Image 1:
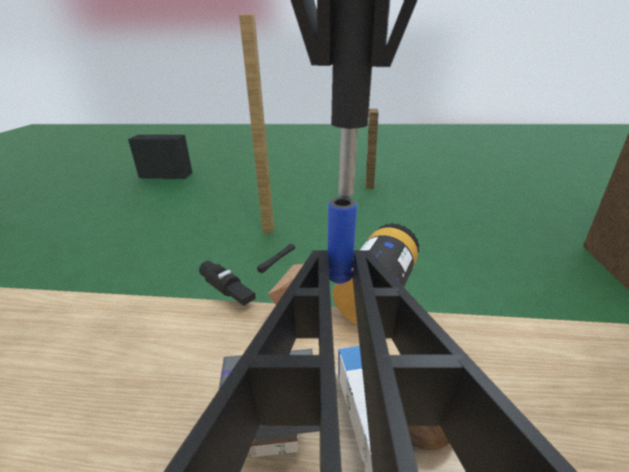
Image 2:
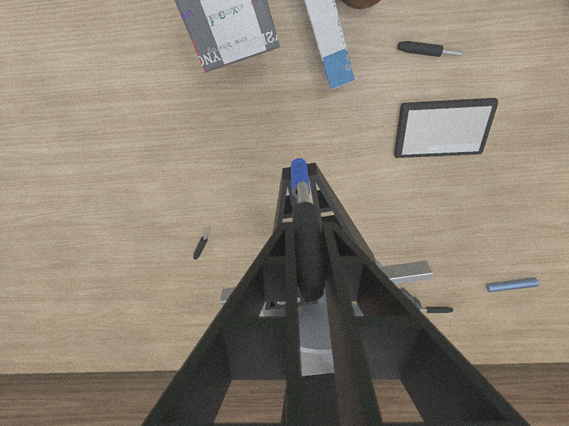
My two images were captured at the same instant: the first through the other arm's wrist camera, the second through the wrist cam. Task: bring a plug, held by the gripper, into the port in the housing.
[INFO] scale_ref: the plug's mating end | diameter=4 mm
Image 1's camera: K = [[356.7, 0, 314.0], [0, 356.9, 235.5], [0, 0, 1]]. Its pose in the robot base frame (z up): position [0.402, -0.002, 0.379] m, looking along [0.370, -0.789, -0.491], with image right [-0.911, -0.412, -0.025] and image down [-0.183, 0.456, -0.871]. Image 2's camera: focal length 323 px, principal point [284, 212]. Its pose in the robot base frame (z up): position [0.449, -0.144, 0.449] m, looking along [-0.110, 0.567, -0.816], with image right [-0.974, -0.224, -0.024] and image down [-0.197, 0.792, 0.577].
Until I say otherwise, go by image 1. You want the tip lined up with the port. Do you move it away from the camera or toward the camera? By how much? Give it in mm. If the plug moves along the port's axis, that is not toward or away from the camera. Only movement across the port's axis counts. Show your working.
Image 1: tip at [345, 195], port at [342, 202]
Image 2: tip at [302, 185], port at [300, 191]
Let g be the gap along the axis, d the offset away from image 1's camera, and s the offset to the right in image 1
s ≈ 0.7 mm
In image 1 it looks 1.9 mm out along the axis: 0.91 g + 0.41 d = 1.9
In image 2 it looks -2.5 mm out along the axis: 0.52 g - 0.85 d - 0.01 s = -2.5
Solving: g = 0.6 mm, d = 3.3 mm
Final answer: 3.3 mm toward
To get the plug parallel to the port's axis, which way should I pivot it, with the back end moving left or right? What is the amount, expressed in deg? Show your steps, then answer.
Tip at [345, 195]
30 mm back along its center line: [352, 67]
If it were straight, that would be at [351, 67]
The difference has a component of 0.2 px right
At about 4.63 px/mm, that's 0.2 / 4.63 = 0.0 mm
Its back end leans asin(0.0 / 30) = 0° that way
Final answer: 0°
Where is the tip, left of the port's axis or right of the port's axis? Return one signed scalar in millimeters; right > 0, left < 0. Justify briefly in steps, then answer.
Tip at [345, 195], port at [342, 202]
Gap along the axis ≈ 0.6 mm
Pushed straight in, it lands at [345, 197]
Its miss has a component of 2.9 px right
Scale that way ≈ 3.92 px/mm
Offset = 2.9 / 3.92 = 0.7 mm
Final answer: 0.7
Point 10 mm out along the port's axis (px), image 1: [344, 164]
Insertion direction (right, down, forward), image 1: [0.00, 0.87, 0.50]
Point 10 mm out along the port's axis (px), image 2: [302, 206]
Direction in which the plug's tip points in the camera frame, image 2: [0.00, -0.58, 0.82]
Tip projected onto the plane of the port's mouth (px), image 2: [302, 184]
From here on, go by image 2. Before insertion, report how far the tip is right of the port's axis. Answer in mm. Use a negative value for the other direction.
0.7
